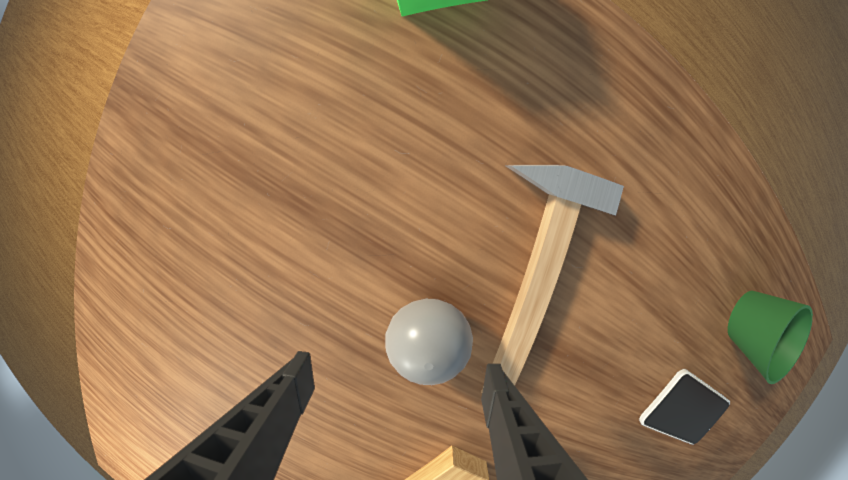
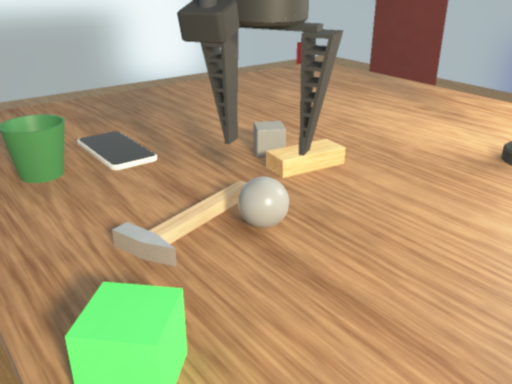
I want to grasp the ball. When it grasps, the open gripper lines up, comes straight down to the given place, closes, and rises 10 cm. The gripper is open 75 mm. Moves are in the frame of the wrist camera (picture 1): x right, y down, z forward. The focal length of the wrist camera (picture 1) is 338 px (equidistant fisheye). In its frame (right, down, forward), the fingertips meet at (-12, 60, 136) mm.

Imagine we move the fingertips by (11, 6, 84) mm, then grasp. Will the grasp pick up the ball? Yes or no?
Yes

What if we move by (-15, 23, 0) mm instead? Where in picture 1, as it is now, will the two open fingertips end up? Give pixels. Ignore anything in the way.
(288, 412) and (448, 428)

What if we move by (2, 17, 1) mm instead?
(321, 403) and (486, 414)
